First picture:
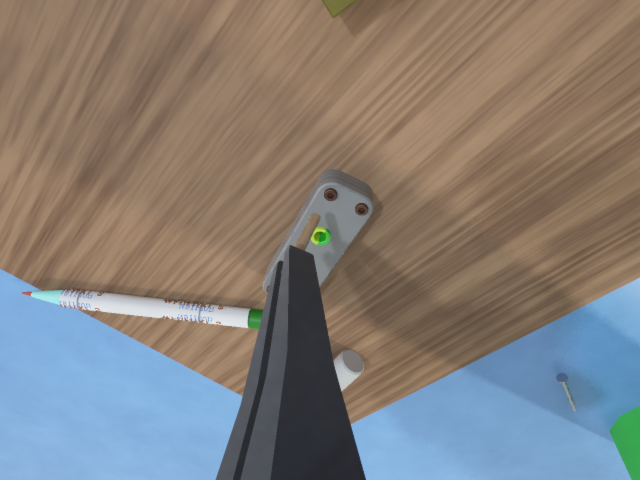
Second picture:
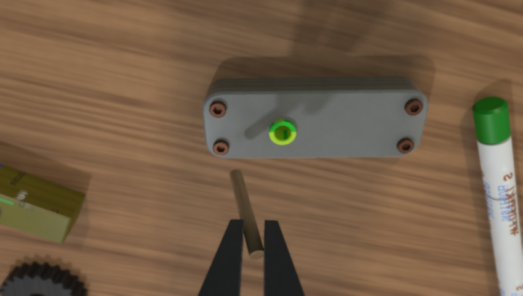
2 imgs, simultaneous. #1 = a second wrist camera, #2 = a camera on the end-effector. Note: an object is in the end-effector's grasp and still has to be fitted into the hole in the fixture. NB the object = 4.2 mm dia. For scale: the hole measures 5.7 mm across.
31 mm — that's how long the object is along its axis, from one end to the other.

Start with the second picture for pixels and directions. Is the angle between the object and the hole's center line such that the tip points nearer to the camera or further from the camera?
nearer
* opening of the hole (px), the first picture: (320, 237)
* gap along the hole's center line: 10.4 mm
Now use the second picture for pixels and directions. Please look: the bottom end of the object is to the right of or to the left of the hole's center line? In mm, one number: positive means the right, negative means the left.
-15.3
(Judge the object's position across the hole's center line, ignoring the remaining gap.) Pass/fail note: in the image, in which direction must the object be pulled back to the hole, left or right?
Right
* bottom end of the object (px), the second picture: (235, 174)
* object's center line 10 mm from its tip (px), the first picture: (307, 233)
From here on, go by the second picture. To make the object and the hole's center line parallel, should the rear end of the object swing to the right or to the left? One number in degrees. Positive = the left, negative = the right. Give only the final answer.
14
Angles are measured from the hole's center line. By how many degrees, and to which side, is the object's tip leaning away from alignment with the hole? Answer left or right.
14 degrees, left
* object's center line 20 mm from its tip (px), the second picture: (248, 222)
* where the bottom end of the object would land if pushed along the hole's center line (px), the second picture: (237, 156)
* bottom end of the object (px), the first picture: (315, 216)
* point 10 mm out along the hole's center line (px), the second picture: (284, 149)
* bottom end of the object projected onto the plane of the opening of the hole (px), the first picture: (317, 202)
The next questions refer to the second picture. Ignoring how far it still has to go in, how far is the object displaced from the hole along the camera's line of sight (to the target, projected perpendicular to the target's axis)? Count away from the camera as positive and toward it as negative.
+9.5 mm
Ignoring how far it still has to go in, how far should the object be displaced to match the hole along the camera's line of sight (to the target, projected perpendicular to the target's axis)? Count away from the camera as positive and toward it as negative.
-9.5 mm
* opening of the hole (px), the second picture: (282, 133)
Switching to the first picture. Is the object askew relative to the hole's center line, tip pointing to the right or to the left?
right
